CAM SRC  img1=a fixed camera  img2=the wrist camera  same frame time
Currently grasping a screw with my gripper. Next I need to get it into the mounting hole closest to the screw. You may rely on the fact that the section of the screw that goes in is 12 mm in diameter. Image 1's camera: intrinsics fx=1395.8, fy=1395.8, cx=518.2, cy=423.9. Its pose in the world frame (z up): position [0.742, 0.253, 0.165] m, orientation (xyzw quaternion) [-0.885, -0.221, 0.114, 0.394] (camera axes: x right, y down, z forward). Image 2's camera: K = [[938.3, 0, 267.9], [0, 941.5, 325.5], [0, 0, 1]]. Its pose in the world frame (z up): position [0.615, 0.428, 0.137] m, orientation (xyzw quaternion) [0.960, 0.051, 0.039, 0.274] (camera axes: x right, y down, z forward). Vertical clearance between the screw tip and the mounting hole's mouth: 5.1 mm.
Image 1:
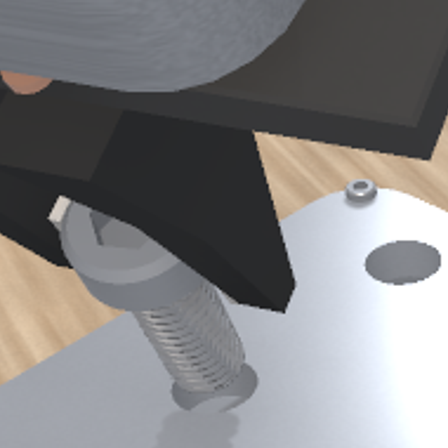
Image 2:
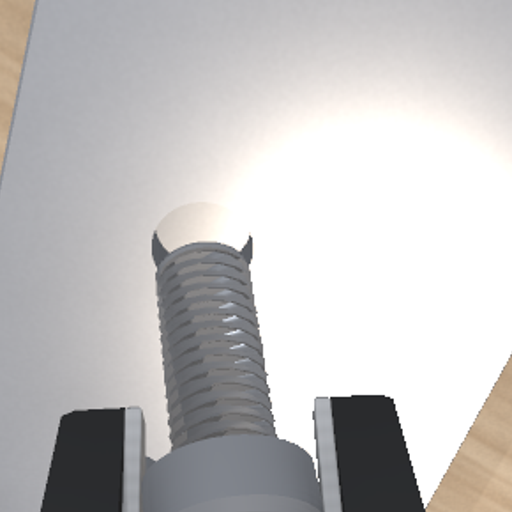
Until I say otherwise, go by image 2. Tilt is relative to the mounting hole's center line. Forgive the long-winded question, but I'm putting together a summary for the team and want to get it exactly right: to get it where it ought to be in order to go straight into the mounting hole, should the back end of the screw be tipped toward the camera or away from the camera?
Toward
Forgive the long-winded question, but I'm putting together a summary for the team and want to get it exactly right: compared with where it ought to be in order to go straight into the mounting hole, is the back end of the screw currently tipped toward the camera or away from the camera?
Away
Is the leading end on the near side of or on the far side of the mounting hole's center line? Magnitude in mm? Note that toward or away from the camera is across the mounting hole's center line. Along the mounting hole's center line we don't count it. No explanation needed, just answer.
Far side, 0.5 mm
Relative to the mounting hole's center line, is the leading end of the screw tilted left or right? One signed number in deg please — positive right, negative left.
-7
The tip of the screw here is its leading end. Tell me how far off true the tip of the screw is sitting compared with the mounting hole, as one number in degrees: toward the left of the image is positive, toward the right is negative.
7°
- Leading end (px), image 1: (207, 361)
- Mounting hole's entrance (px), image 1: (214, 385)
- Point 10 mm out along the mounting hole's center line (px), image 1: (203, 333)
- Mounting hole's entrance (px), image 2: (202, 249)
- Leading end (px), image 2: (202, 271)
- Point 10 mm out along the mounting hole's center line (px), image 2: (201, 287)
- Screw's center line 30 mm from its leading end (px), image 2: (229, 485)
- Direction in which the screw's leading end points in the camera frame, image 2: [-0.14, -0.79, 0.60]
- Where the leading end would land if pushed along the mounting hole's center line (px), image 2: (202, 252)
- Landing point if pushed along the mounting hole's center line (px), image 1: (213, 387)
